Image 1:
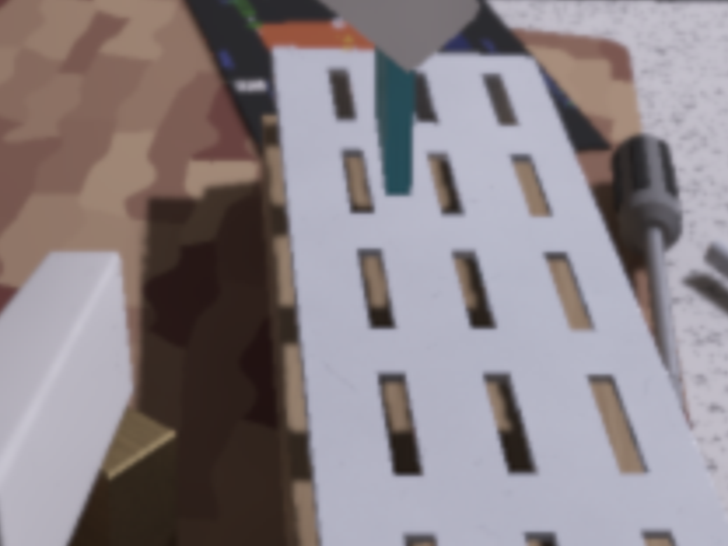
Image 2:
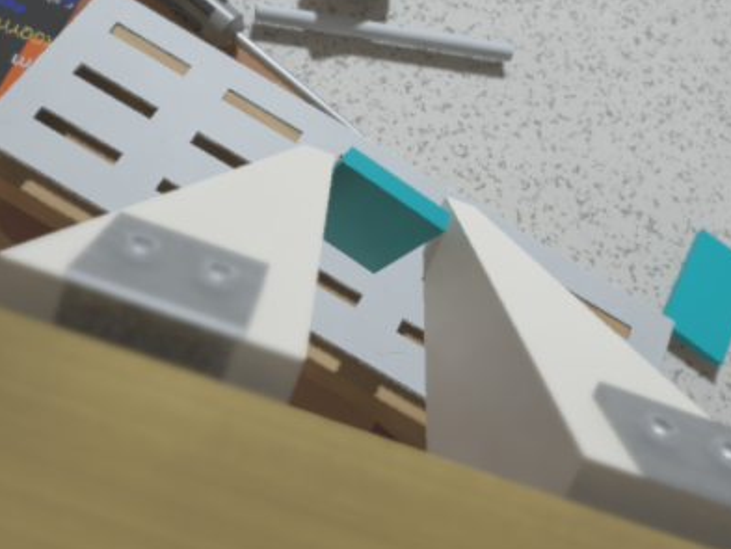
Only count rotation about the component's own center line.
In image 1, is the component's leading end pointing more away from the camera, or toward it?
Away
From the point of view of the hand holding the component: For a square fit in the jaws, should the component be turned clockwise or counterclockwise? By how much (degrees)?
Counterclockwise, 12 degrees
